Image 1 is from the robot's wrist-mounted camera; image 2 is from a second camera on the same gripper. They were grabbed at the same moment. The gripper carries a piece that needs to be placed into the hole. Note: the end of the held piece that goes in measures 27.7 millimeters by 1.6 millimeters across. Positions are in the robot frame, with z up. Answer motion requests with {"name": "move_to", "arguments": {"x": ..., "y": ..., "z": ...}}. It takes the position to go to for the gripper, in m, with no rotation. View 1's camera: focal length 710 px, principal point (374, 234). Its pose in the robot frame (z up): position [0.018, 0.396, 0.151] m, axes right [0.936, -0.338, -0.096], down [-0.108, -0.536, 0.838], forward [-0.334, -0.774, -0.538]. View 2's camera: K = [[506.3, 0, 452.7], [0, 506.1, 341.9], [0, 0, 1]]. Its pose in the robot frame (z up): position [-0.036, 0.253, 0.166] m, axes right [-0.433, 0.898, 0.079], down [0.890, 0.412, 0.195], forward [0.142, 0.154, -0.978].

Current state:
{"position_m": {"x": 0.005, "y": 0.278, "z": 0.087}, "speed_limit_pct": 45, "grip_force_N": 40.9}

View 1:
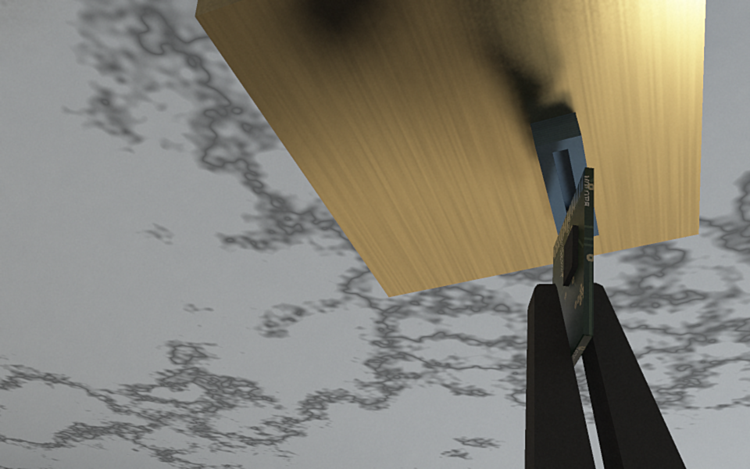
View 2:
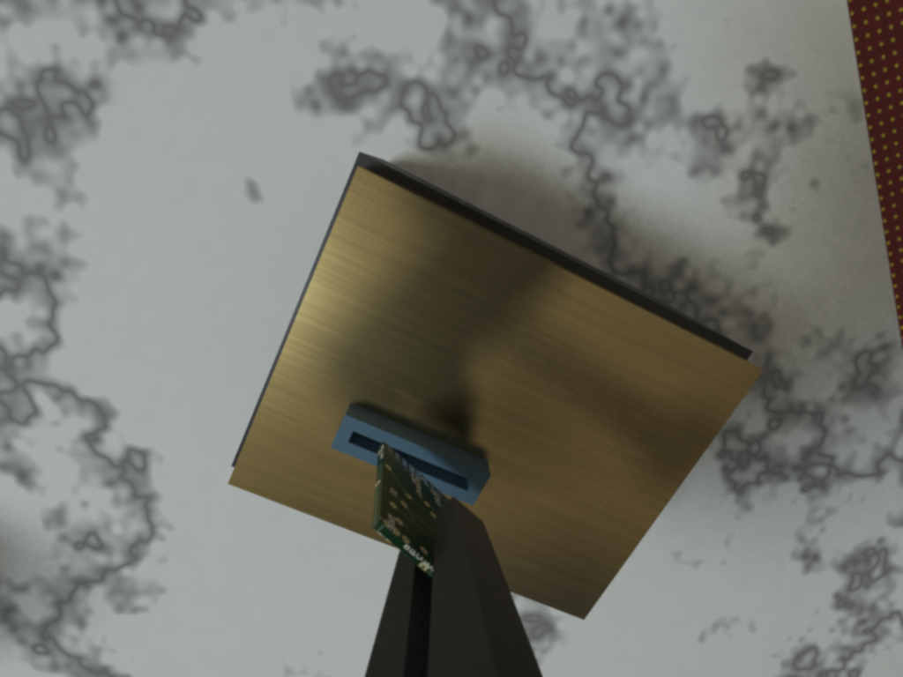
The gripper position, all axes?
{"x": 0.005, "y": 0.278, "z": 0.087}

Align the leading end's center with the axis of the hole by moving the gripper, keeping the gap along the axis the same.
{"name": "move_to", "arguments": {"x": 0.005, "y": 0.274, "z": 0.087}}
